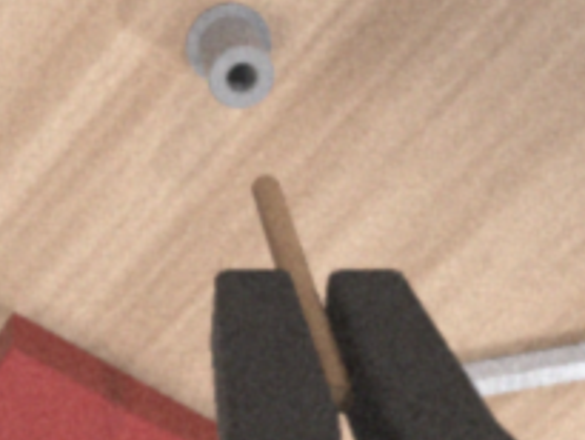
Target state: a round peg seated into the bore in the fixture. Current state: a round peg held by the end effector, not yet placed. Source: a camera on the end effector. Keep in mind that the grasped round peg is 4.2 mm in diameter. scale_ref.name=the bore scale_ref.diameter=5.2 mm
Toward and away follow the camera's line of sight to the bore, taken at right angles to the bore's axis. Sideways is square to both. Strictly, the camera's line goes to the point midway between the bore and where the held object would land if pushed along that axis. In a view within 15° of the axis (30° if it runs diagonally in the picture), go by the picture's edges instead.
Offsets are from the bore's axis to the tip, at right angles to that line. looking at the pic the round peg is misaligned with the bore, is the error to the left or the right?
to the left

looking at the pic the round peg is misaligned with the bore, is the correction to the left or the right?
to the right

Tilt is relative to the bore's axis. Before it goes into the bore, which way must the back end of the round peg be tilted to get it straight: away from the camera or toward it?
The back end must be tilted 1.5° toward the camera.

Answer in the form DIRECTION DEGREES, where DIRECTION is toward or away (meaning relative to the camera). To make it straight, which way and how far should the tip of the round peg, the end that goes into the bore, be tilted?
away 1.5

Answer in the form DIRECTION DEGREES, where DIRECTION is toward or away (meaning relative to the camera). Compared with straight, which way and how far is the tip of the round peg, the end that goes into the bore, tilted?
toward 1.5

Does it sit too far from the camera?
Yes.

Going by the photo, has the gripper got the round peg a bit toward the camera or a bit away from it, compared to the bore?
A bit away from the camera, 5.1 mm.
